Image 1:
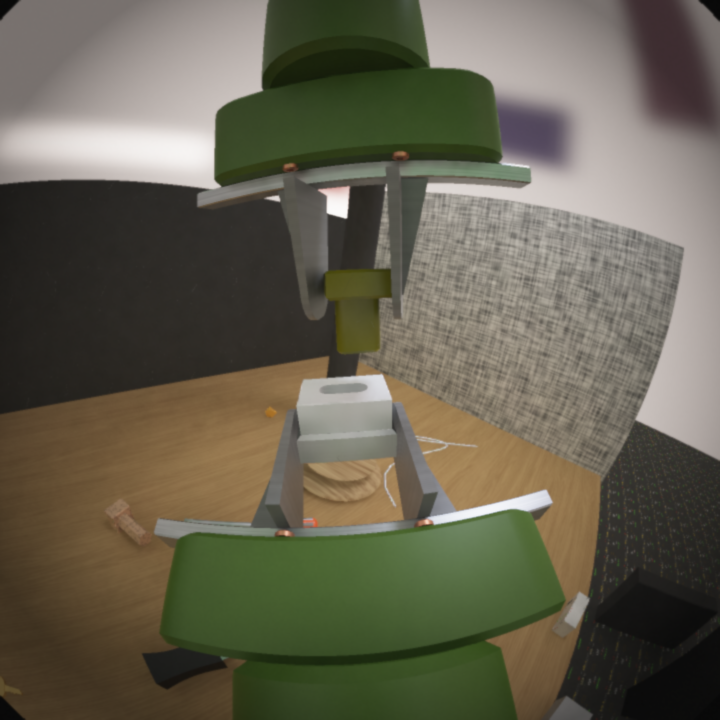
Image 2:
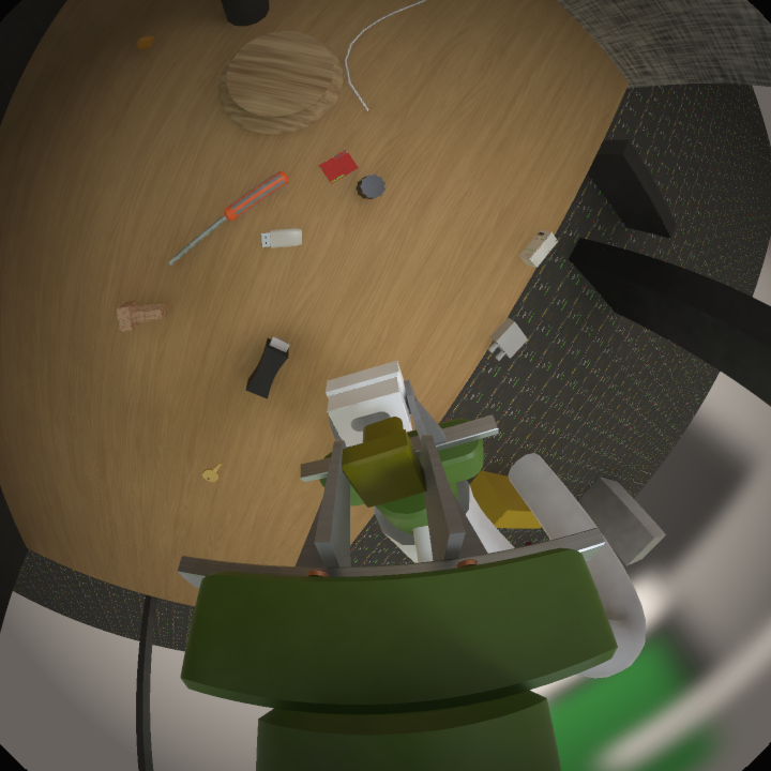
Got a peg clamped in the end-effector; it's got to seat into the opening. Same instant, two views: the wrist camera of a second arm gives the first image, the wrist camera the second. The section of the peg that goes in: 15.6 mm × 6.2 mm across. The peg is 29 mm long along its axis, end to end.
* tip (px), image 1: (359, 351)
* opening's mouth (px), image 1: (343, 388)
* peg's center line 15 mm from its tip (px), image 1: (357, 310)
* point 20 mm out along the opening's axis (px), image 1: (339, 333)
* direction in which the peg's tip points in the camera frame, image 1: [0.04, 0.96, 0.28]
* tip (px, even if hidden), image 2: (382, 425)
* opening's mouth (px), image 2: (370, 421)
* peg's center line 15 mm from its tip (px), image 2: (384, 451)
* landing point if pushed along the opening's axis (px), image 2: (381, 407)
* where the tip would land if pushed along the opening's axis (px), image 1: (360, 380)

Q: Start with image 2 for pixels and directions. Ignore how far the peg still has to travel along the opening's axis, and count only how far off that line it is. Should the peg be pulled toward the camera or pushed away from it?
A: pushed

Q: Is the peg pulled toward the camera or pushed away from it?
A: pulled

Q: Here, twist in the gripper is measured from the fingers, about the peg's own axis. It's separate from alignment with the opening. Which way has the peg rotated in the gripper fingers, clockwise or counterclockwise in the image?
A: Counterclockwise

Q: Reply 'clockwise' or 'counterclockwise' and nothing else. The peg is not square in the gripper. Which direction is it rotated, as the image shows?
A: counterclockwise

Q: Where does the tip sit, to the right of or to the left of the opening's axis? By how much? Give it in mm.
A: 5 mm right

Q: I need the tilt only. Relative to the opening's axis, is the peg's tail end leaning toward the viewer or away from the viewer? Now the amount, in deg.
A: 3° toward

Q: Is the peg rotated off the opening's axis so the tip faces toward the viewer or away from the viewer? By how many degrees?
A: 3° away
